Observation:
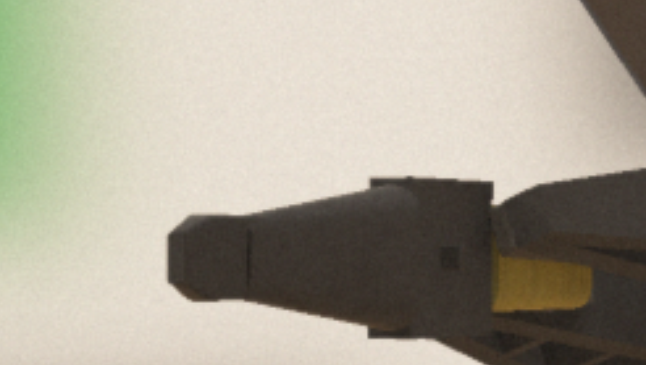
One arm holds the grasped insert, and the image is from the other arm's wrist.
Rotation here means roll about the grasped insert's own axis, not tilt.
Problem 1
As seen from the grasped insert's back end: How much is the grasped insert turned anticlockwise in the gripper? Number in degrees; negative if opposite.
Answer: 22.4
